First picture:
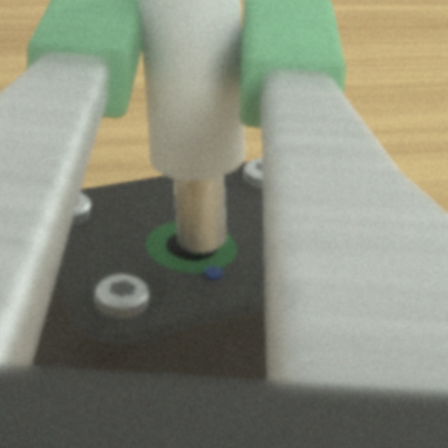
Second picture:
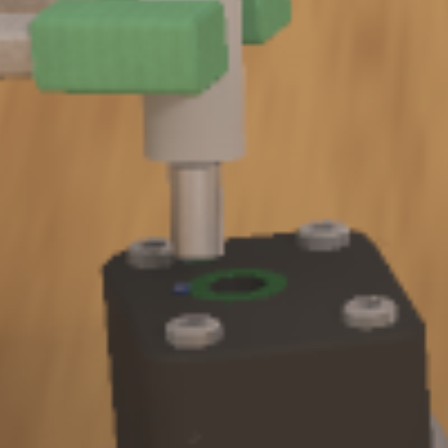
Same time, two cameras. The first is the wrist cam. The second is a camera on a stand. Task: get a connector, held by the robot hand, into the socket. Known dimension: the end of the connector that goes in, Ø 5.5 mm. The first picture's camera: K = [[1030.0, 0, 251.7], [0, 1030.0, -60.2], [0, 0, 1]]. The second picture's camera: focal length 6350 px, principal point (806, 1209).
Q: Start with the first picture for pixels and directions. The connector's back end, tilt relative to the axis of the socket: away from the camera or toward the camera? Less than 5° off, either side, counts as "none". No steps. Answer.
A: none
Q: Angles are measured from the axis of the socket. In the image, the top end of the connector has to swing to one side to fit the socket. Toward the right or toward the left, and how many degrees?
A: Toward the right, 8°
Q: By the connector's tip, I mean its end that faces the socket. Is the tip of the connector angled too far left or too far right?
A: Too far right
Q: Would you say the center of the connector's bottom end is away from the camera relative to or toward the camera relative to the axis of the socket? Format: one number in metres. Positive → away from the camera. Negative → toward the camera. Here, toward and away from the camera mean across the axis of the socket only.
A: -0.004
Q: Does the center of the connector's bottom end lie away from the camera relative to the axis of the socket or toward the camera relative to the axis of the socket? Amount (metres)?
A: toward, 0.004 m
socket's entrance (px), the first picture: (191, 246)
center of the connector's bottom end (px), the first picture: (202, 243)
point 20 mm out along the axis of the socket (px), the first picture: (207, 88)
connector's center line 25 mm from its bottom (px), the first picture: (191, 35)
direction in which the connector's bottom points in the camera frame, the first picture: [0.03, 0.96, 0.29]
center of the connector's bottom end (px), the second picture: (198, 261)
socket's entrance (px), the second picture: (237, 285)
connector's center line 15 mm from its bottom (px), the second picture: (193, 116)
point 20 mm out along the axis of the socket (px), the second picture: (223, 97)
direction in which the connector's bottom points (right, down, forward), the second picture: [0.00, 0.95, 0.32]
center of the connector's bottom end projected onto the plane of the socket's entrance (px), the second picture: (200, 287)
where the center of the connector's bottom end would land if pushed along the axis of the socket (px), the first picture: (200, 265)
